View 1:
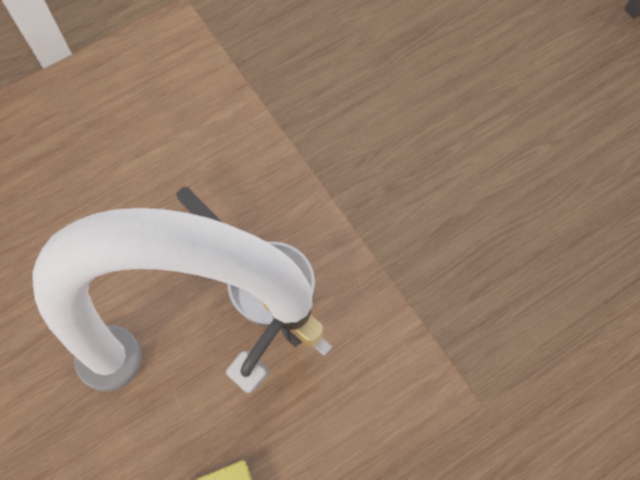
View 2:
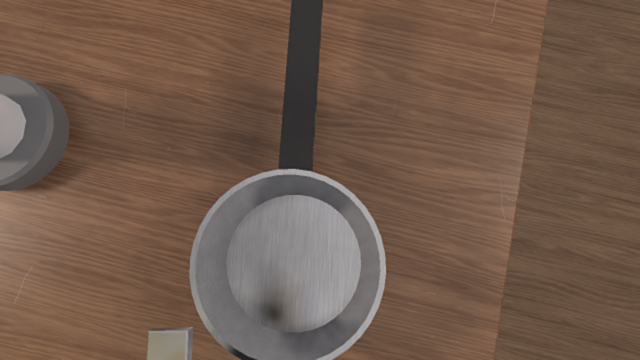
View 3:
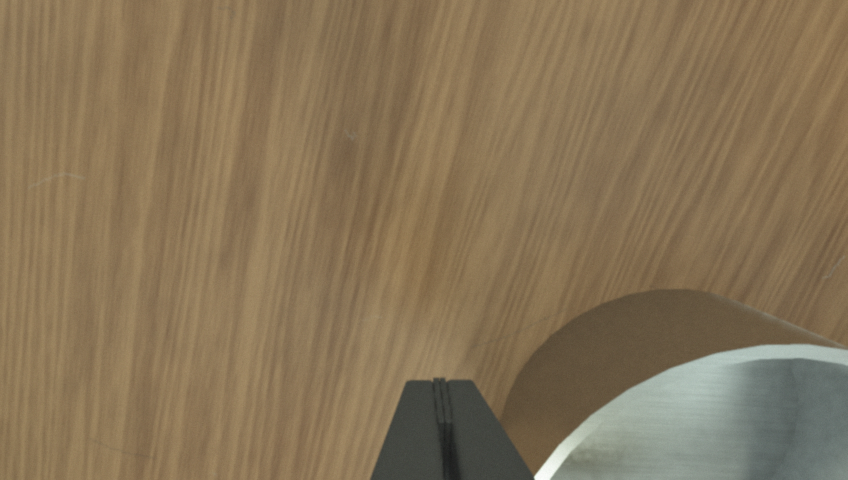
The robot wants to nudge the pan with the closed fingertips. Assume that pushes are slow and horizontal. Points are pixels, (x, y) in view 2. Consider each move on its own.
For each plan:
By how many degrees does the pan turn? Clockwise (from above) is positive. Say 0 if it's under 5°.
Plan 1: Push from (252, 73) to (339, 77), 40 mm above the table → 22
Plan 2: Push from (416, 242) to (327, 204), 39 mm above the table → -19
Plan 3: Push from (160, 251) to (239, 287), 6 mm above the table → -16
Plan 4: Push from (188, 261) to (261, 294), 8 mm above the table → -25
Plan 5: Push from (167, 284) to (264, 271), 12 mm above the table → -7
